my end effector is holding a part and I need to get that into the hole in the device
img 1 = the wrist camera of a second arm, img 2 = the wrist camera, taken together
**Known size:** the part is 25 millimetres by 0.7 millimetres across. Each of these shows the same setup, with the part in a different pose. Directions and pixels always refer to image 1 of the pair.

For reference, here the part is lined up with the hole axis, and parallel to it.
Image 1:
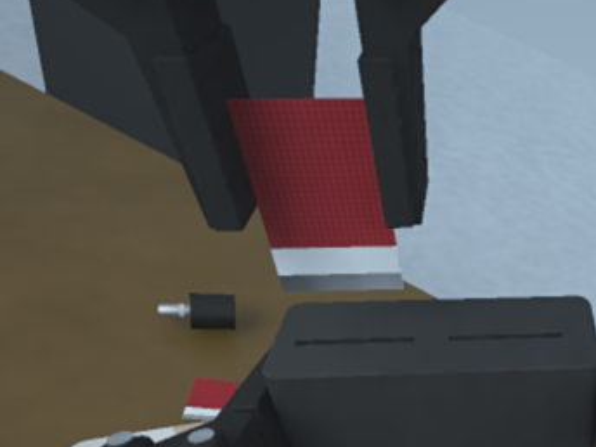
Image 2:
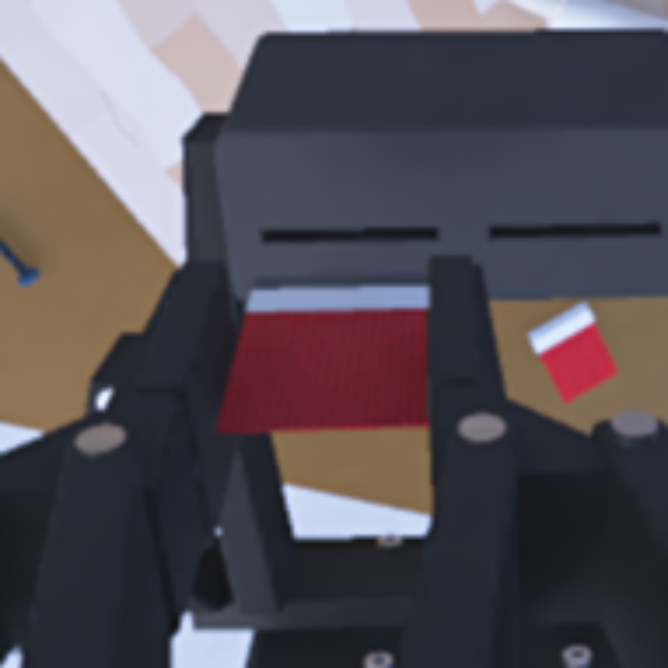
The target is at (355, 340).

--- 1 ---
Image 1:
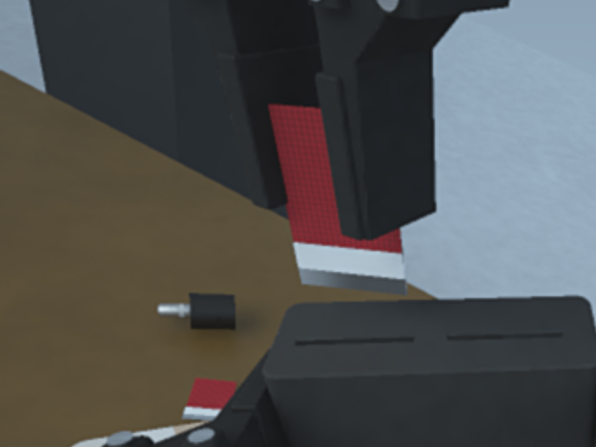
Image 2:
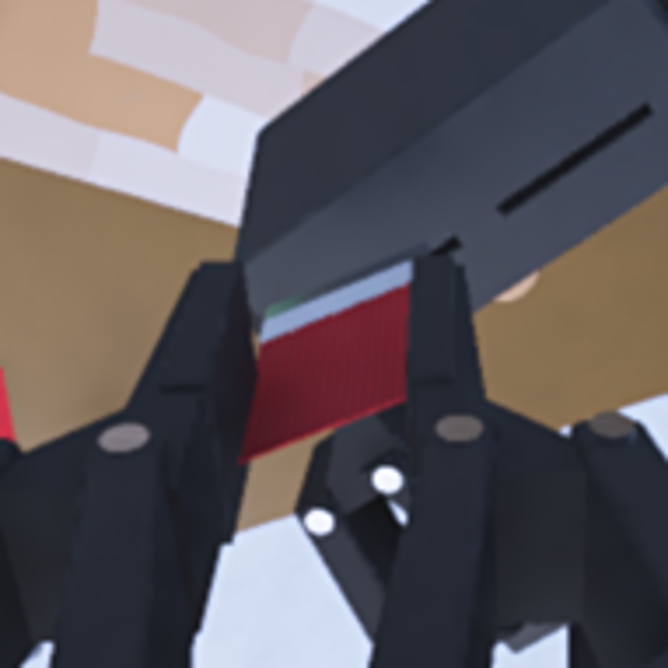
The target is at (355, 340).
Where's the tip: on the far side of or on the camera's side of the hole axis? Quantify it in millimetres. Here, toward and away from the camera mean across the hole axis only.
Far side, 9 mm
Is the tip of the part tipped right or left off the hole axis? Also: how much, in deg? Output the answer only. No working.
Left, 2.8°
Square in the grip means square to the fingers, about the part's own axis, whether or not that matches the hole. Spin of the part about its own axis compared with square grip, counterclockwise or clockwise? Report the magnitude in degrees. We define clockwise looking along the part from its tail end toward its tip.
Counterclockwise, 23.4°
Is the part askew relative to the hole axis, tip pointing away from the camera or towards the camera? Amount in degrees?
Towards, 4.2°
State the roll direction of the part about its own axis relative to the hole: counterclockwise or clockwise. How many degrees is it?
Clockwise, 13.3°

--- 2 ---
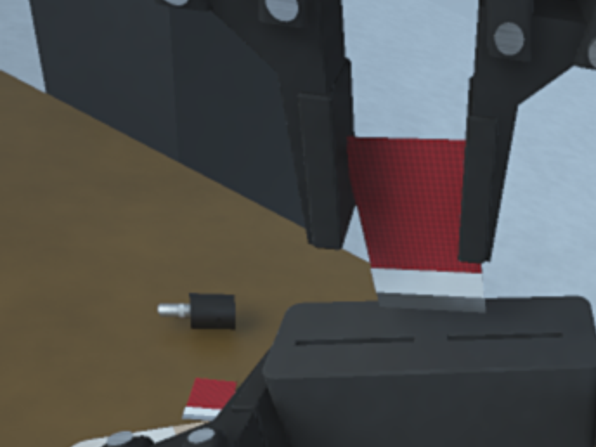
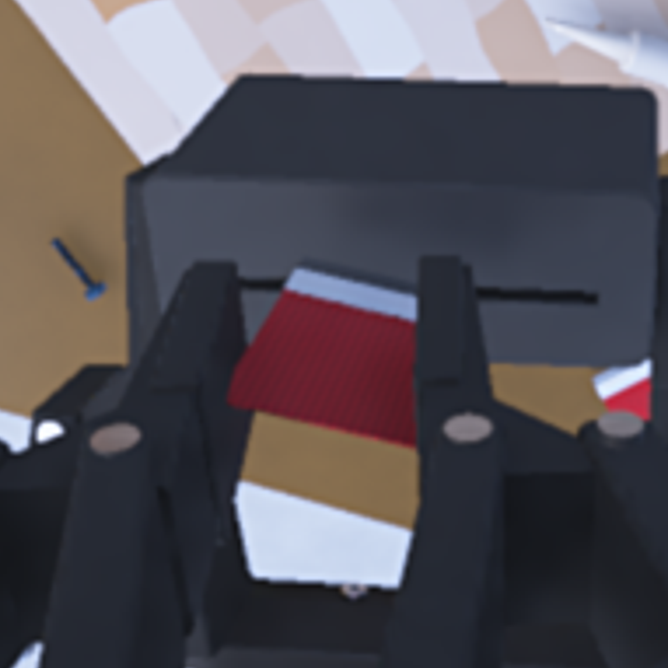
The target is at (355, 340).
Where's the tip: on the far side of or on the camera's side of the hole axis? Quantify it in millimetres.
Far side, 1 mm
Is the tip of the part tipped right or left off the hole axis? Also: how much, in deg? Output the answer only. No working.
Right, 2.1°
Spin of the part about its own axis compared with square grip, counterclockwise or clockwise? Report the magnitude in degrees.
Clockwise, 11.6°
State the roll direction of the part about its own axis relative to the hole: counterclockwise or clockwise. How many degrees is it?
Clockwise, 11.6°
